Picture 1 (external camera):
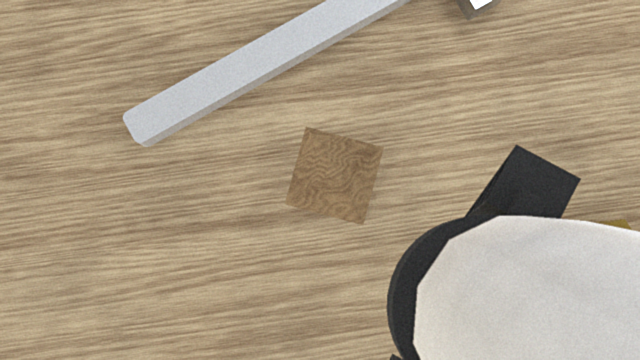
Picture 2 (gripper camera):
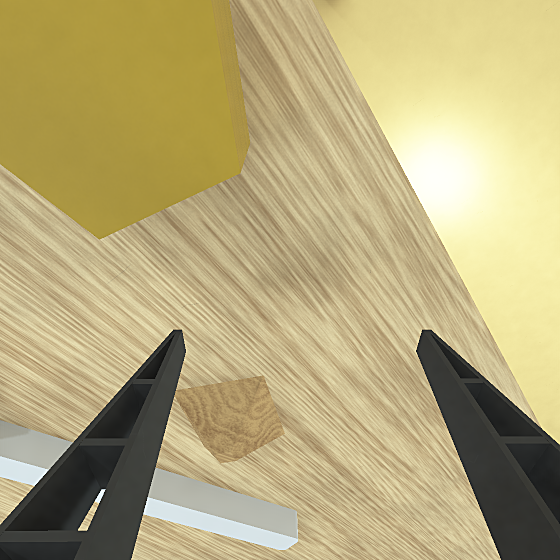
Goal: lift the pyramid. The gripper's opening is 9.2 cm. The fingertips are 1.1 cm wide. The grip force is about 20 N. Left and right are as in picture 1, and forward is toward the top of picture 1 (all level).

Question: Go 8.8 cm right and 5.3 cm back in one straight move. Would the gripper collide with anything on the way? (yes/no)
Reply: yes
